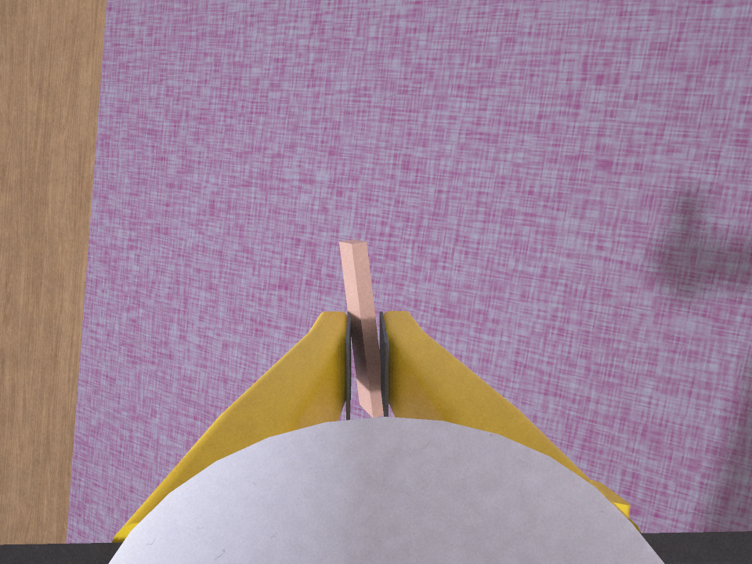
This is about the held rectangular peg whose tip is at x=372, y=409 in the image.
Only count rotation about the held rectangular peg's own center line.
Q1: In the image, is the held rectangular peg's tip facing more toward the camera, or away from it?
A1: away
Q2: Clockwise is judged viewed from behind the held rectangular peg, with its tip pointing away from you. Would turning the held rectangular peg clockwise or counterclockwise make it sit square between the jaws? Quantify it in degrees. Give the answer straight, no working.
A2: clockwise, 18.4 degrees
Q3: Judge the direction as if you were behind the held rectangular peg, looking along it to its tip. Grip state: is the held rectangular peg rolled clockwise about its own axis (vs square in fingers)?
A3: no
